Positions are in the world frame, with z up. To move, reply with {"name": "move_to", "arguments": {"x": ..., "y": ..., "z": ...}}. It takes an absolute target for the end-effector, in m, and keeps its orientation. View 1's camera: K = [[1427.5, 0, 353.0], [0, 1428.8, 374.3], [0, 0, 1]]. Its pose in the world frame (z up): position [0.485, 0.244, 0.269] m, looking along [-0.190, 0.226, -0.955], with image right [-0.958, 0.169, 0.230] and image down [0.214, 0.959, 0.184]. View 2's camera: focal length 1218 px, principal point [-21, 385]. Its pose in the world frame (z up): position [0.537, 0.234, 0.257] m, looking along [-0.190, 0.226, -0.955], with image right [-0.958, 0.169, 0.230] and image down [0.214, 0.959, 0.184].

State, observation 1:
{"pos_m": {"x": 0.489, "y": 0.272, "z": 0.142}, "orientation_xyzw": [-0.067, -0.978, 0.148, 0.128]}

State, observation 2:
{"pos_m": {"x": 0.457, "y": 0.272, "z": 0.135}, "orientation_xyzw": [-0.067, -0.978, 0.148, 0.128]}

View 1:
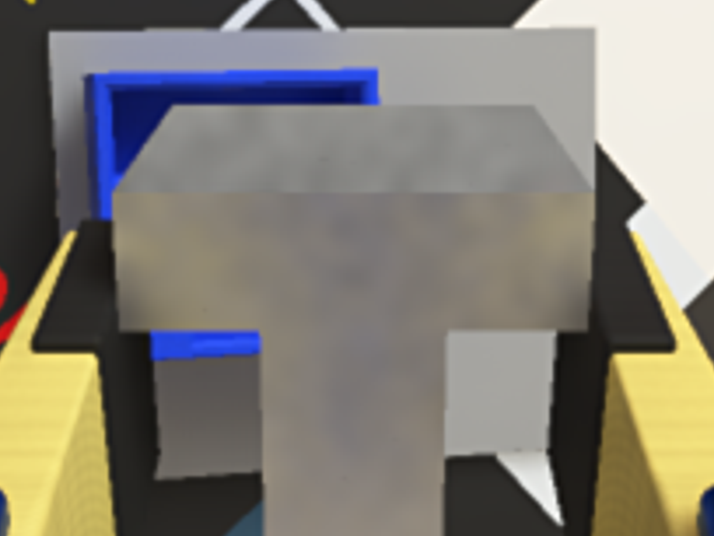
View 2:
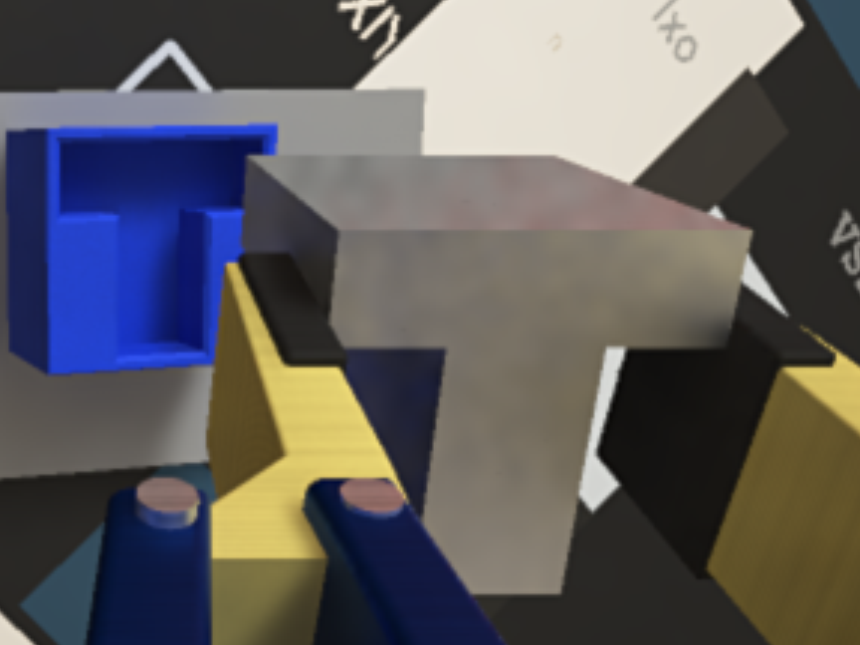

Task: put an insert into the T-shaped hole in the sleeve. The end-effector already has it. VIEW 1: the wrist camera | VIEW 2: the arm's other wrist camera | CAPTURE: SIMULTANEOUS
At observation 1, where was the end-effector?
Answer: {"x": 0.489, "y": 0.272, "z": 0.142}
